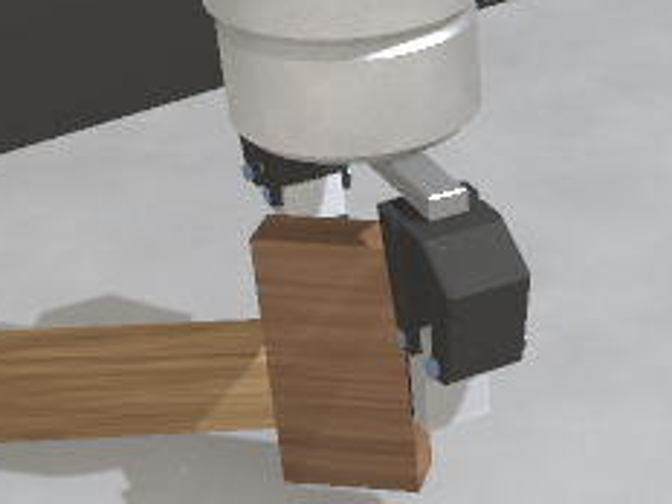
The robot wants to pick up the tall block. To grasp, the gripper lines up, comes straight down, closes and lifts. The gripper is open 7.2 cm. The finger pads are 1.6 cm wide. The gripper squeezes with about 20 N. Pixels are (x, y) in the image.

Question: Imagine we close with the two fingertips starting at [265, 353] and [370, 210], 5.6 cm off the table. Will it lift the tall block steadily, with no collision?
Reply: Yes.
